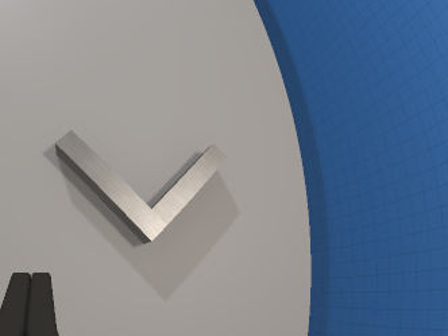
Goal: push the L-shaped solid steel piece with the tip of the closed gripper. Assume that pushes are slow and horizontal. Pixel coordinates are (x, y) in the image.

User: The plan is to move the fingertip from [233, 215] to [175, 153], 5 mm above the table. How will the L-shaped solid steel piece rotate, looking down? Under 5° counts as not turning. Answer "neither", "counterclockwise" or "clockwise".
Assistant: counterclockwise
